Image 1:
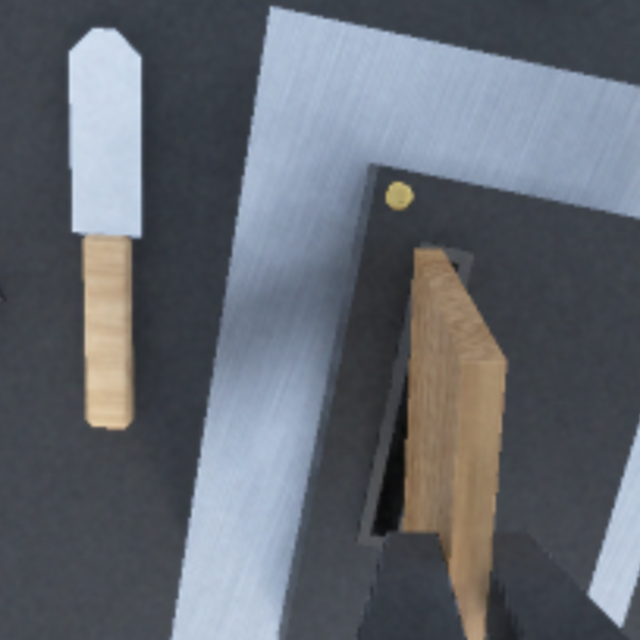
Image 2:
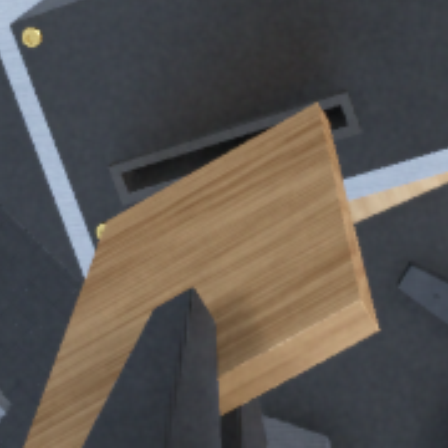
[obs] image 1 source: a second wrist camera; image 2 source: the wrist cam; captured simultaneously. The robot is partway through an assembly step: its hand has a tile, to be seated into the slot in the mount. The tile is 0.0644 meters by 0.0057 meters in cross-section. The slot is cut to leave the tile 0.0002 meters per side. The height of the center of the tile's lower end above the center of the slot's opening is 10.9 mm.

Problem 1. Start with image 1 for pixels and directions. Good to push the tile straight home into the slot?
Not yet. Swing the tile's rear end 4° up in the image, pivoting on its leading end. Twist it 10° clockwise, as seen from its rear end. Move the tile 0.9 mm left and 3.1 mm down in the image. Then push it straight in.
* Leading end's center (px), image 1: [421, 402]
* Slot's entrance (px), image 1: [412, 405]
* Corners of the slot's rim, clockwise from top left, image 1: [431, 257], [458, 263], [395, 539], [370, 534]
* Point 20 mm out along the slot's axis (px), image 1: [420, 427]
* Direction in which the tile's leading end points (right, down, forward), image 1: [0.00, -0.40, 0.92]
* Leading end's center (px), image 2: [216, 171]
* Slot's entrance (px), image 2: [232, 150]
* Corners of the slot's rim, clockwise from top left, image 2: [120, 173], [340, 105], [348, 126], [128, 193]
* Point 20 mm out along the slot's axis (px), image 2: [224, 185]
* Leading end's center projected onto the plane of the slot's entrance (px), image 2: [221, 152]
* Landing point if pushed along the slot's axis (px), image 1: [417, 391]
